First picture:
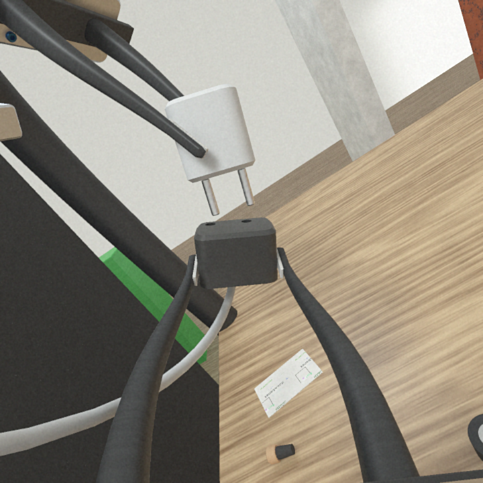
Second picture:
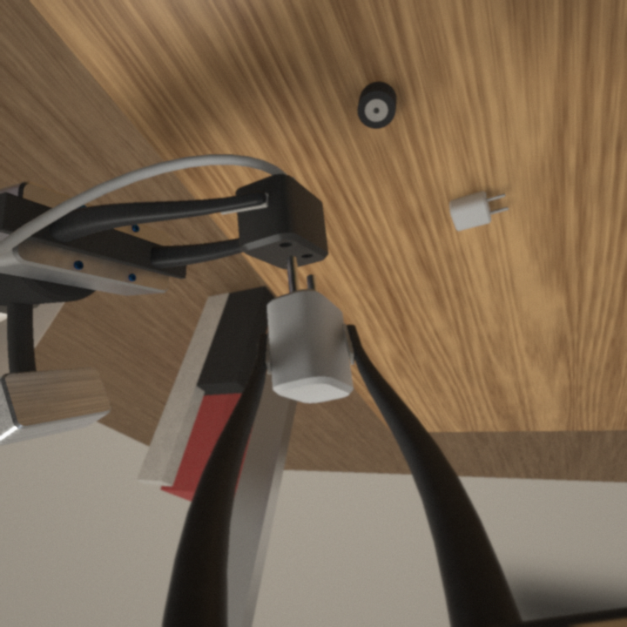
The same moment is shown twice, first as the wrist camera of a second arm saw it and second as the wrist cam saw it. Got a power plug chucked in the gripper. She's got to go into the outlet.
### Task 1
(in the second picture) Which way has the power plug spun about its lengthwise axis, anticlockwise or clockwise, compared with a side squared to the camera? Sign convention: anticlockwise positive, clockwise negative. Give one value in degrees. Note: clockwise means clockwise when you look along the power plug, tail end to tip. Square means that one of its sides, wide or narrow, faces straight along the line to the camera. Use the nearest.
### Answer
24
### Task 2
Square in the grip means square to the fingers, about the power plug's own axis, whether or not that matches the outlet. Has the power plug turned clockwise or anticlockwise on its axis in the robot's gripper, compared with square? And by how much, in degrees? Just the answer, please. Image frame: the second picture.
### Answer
24° anticlockwise
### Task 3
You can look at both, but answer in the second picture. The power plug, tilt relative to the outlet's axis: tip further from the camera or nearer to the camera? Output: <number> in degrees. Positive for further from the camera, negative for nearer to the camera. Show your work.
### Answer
If it were straight, the power plug would be seen about 73° from end-on
It's seen about 60° from end-on
Its tail end leans 73 - 60 = 13° nearer to the camera, so its tip points further from the camera
So: 13
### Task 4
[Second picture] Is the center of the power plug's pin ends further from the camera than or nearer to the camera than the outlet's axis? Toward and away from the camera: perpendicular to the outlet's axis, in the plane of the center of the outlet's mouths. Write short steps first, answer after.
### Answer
The second picture: tip at [301, 267], outlet at [296, 250]
The first picture: tip at [233, 209], outlet at [228, 222]
Let g be the gap along the axis, d the offset away from the second picture's camera, and s the offset to the right in the second picture
s ≈ 1.3 mm
In the second picture it looks 7.3 mm out along the axis: 0.94 g + 0.33 d = 7.3
In the first picture it looks 3.3 mm across the axis (right is positive): 0.89 d + 0.47 s = 3.3
Solving: g = 6.7 mm, d = 3.0 mm
So: further
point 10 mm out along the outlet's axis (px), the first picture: [226, 204]
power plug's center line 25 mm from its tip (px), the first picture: [219, 162]
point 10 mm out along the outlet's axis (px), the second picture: [299, 273]
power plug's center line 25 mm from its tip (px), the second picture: [307, 319]
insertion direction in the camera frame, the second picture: [-0.11, -0.98, 0.17]
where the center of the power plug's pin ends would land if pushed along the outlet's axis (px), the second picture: [300, 252]
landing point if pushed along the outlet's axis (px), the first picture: [234, 222]
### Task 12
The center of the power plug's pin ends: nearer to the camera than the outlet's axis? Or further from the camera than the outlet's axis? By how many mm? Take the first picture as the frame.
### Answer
0.3 mm nearer
